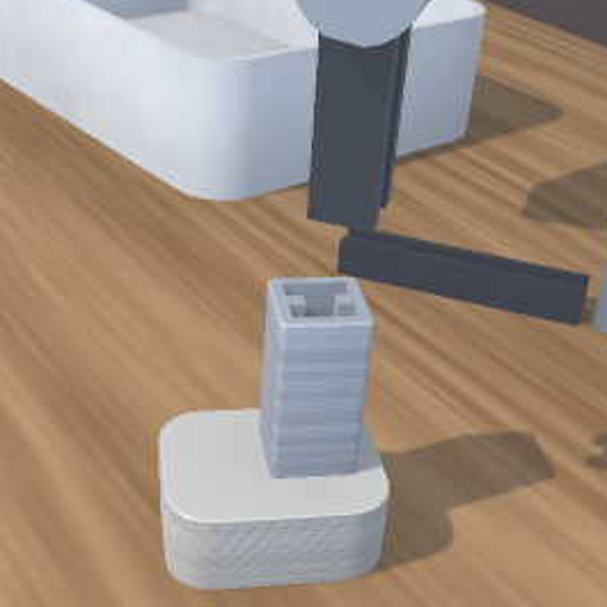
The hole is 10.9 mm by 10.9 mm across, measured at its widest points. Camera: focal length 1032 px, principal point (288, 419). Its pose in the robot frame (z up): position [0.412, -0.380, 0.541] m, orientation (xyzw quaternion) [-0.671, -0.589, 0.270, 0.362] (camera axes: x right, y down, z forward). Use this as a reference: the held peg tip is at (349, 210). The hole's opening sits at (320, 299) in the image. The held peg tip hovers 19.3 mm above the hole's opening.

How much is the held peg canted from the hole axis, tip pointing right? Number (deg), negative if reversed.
1
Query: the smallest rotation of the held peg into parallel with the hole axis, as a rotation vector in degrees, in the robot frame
[-2, -6, 0]
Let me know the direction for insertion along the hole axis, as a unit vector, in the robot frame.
[0.00, 0.00, -1.00]
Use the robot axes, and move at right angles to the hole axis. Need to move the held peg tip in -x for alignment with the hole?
Yes
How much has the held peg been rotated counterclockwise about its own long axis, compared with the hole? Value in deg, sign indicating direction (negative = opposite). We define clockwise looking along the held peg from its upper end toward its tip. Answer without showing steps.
-27
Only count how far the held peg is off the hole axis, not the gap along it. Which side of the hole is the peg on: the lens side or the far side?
the lens side
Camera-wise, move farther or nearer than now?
Farther
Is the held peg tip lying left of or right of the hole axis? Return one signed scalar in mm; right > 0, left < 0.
3.0
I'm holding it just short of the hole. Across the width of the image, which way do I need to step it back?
To the left.
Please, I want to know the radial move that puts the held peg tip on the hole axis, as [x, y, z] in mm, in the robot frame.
[-8.2, -1.0, 0.0]
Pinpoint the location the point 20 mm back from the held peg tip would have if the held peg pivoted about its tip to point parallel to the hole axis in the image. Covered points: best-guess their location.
(364, 69)
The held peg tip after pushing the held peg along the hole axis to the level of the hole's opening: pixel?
(336, 325)
